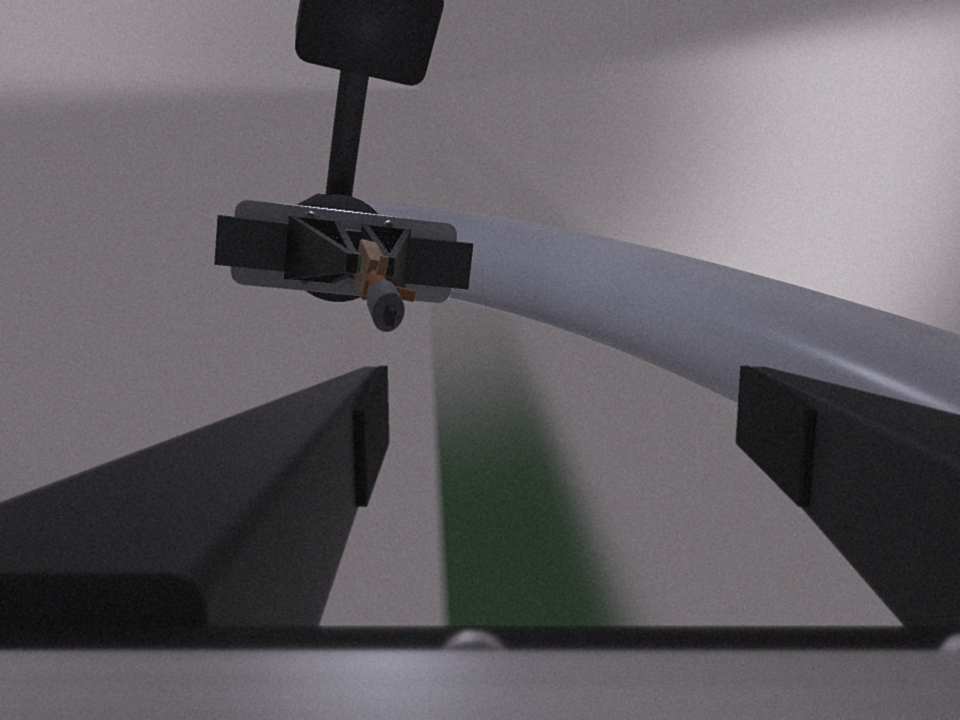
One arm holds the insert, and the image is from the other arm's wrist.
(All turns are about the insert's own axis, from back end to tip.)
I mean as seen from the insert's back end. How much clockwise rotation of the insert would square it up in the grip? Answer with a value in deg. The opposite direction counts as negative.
7.1

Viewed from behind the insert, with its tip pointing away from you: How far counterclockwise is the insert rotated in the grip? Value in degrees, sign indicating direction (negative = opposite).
7.1
